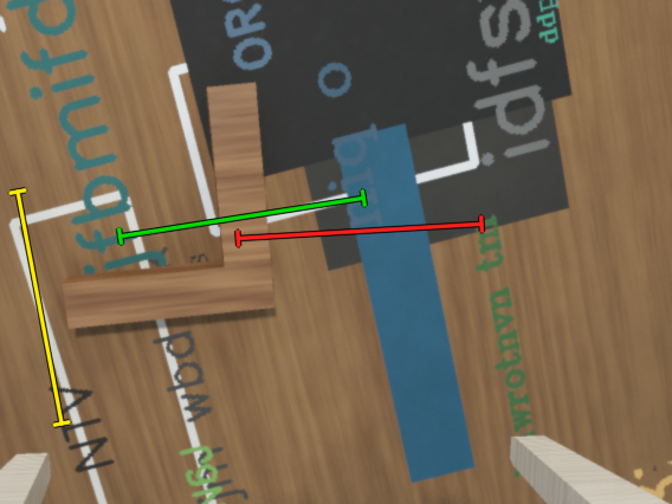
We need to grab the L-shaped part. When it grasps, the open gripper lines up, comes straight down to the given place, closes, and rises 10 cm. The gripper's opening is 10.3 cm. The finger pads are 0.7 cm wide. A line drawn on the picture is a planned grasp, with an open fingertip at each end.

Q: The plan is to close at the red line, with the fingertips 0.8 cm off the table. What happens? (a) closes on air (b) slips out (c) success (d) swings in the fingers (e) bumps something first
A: e
